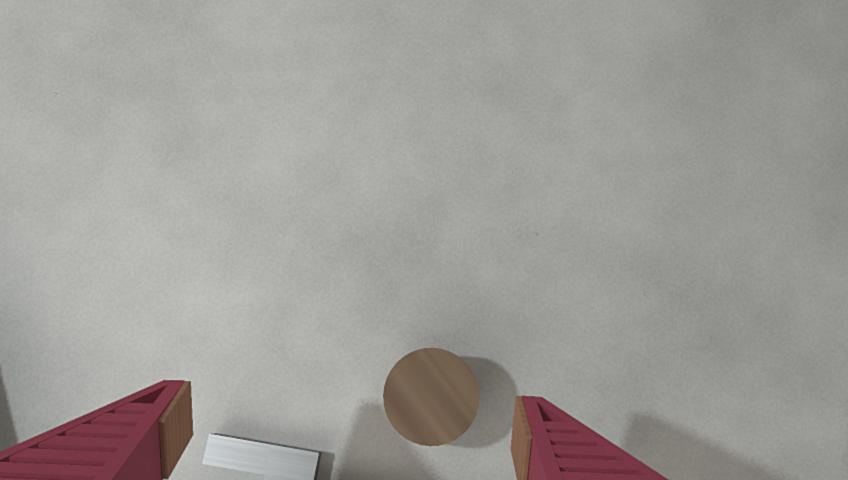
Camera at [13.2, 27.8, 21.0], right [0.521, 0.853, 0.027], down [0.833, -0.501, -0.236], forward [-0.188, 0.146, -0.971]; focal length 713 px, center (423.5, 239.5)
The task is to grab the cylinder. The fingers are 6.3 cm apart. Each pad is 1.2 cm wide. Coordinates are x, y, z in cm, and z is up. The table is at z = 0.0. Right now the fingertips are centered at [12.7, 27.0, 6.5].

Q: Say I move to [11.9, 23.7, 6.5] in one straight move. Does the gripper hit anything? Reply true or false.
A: false
